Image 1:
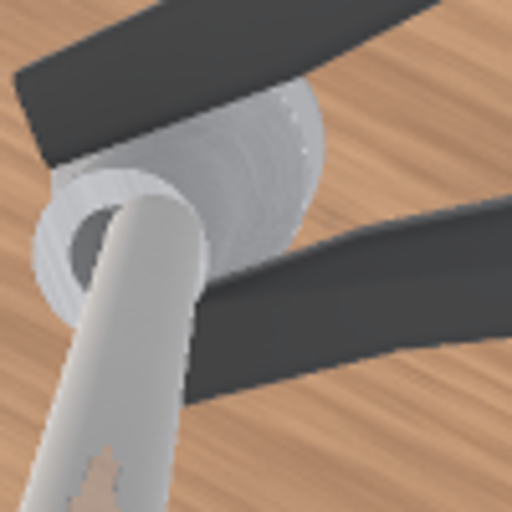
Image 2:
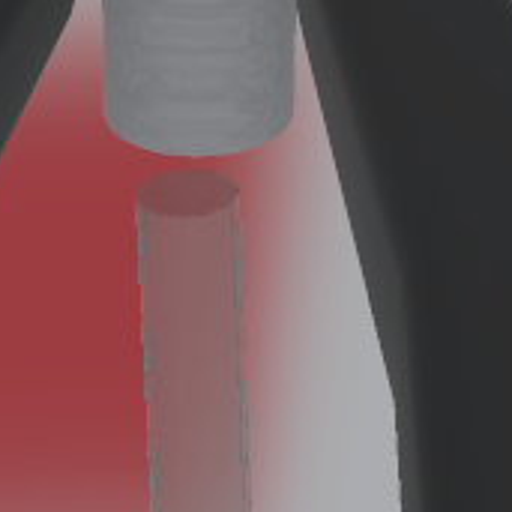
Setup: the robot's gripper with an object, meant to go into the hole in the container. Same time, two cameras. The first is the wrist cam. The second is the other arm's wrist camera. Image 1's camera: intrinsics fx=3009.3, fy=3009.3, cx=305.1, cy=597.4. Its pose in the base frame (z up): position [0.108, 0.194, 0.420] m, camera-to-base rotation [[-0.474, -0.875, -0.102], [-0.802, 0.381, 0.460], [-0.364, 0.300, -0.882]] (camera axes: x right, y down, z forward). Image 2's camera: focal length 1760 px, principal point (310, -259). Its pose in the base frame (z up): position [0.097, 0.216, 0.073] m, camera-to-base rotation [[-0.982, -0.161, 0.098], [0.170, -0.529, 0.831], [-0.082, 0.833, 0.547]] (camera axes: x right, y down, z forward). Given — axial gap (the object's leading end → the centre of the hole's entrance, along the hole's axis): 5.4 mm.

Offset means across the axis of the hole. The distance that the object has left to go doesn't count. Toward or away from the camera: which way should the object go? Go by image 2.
Away from the camera

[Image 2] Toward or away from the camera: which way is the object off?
Toward the camera

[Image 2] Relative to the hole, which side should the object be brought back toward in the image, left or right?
Right

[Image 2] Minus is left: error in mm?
-1 mm

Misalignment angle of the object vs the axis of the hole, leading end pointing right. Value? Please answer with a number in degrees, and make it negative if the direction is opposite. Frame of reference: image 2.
-3

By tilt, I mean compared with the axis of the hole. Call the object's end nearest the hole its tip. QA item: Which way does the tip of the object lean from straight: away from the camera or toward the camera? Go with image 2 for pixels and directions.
The tip leans 4° away from the camera.

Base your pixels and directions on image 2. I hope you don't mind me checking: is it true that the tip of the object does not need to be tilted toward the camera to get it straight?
No
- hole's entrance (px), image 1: (120, 256)
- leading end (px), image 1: (154, 242)
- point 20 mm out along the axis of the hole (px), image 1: (89, 294)
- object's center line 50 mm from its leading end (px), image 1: (126, 367)
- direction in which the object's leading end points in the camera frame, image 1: [-0.01, -0.29, 0.96]
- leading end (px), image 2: (187, 193)
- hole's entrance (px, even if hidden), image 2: (199, 109)
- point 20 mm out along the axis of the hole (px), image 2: (197, 318)
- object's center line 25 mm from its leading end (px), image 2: (199, 464)
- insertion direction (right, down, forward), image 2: [0.02, -0.96, -0.27]
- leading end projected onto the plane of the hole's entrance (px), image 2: (187, 134)
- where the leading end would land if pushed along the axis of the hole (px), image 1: (161, 232)

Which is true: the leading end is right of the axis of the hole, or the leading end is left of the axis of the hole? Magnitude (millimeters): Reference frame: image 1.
right, 4 mm

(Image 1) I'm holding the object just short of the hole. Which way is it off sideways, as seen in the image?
Right.
